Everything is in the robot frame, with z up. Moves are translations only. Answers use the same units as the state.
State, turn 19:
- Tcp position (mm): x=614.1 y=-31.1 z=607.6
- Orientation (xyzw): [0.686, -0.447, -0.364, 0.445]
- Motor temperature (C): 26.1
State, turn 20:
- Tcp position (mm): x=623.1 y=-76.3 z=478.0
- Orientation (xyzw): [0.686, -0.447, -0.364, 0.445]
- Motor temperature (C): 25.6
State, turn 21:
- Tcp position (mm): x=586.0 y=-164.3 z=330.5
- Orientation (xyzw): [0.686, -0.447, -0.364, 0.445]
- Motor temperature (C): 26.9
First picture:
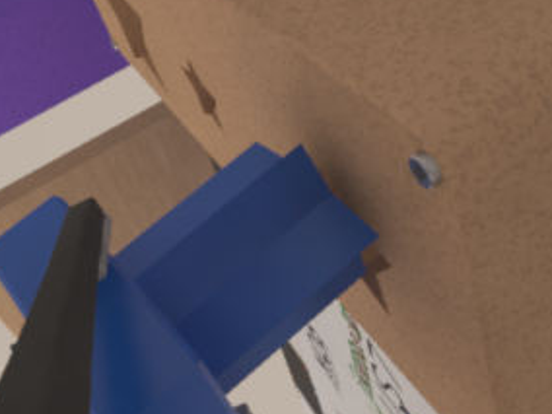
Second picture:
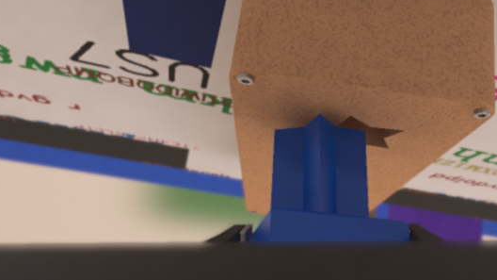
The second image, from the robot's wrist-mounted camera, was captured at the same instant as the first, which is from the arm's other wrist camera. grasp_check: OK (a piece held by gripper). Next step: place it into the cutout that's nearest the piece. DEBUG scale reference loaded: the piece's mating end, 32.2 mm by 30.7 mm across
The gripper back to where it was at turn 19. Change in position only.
x=28.1 y=133.2 z=277.1
